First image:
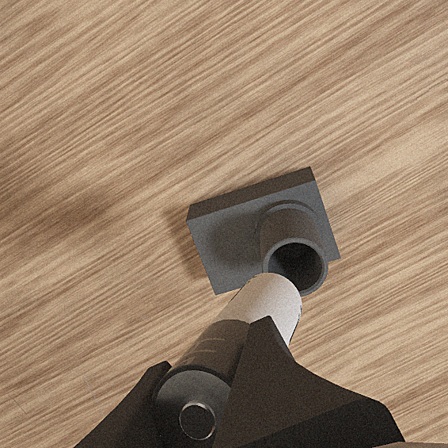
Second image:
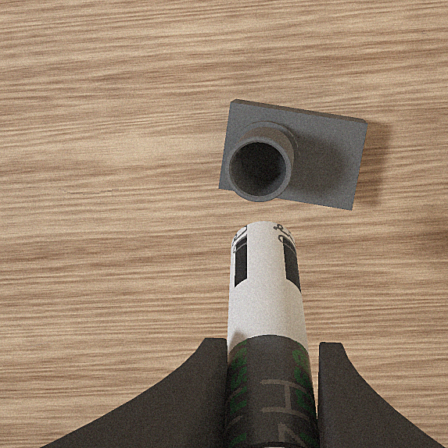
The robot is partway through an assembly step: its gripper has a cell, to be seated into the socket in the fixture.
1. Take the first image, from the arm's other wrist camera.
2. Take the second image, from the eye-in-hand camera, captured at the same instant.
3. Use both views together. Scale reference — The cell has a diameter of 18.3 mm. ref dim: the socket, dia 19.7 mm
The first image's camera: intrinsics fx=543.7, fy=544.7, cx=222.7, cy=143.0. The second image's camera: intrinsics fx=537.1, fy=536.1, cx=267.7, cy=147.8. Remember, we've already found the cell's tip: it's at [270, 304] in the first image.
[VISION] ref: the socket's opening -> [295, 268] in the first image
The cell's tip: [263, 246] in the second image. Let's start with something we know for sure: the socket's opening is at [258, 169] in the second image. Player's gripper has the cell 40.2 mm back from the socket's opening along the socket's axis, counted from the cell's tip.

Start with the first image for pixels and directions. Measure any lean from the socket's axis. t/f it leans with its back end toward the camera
true

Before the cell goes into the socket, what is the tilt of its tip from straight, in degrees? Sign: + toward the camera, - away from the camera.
-16°

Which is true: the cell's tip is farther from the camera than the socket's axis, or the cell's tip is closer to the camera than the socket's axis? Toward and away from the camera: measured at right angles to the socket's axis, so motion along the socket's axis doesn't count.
closer

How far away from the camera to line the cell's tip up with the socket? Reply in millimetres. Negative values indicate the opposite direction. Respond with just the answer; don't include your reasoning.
11.5

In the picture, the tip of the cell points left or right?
right

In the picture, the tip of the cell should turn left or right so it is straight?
left

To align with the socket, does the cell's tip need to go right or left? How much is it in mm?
right, 9.3 mm

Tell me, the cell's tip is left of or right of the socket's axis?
left

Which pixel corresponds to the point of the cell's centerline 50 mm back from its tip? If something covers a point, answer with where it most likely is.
[222, 380]

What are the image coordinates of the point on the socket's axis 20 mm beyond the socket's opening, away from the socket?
[300, 298]

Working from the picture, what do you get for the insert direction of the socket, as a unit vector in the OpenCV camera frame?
[0.04, -0.26, 0.96]

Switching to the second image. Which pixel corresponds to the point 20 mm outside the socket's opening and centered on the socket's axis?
[252, 182]

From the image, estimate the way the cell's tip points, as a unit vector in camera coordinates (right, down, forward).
[-0.03, -0.47, 0.88]

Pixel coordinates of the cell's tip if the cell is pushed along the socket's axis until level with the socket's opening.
[272, 208]

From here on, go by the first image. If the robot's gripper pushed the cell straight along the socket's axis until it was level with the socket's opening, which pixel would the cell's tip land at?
[265, 242]

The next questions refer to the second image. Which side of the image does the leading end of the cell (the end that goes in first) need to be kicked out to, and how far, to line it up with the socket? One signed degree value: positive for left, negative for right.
-6°

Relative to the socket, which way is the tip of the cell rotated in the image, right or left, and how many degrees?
Left, 6 degrees
